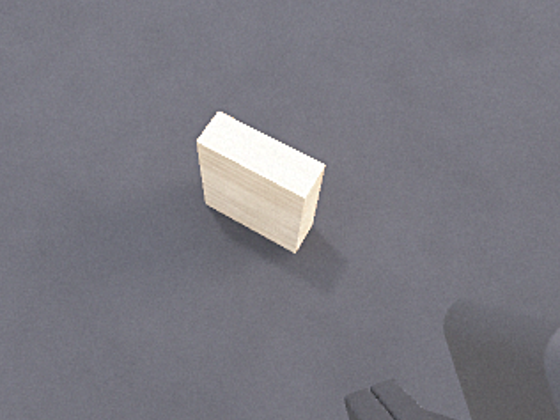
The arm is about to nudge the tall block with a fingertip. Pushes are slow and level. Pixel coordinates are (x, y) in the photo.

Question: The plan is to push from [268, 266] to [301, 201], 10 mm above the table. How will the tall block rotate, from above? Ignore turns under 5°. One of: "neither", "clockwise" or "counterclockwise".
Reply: counterclockwise
